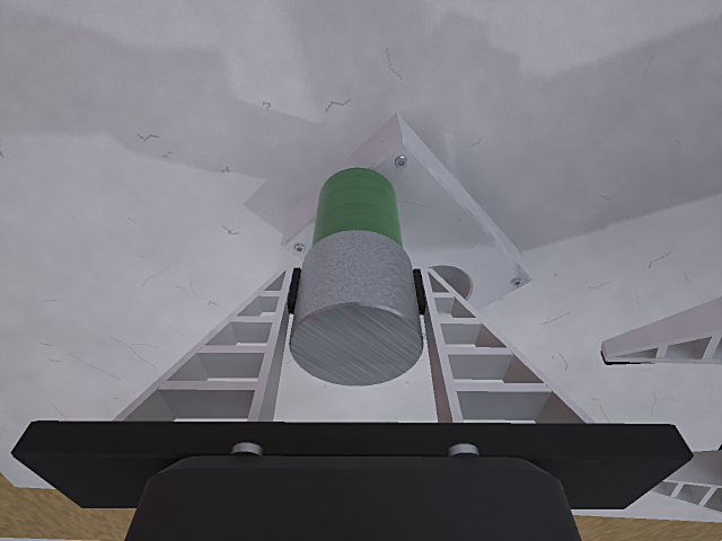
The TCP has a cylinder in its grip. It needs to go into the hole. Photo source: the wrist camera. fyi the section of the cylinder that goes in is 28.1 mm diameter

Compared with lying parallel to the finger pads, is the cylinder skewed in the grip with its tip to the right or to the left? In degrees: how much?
0.0°
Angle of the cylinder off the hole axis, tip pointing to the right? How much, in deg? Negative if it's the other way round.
+1.0
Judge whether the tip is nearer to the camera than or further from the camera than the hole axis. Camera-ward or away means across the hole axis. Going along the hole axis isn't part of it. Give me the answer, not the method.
nearer
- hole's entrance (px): [437, 291]
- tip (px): [357, 203]
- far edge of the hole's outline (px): [439, 313]
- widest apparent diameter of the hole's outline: 67 px
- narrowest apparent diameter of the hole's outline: 46 px
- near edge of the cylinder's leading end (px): [349, 168]
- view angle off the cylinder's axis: 31.7°
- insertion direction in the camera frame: [-0.02, -0.66, 0.75]
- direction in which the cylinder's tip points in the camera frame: [0.00, -0.66, 0.75]
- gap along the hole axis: 2.4 mm
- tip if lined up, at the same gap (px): [438, 295]
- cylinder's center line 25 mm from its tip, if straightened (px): [358, 246]
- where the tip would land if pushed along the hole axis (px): [357, 200]
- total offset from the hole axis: 59.4 mm
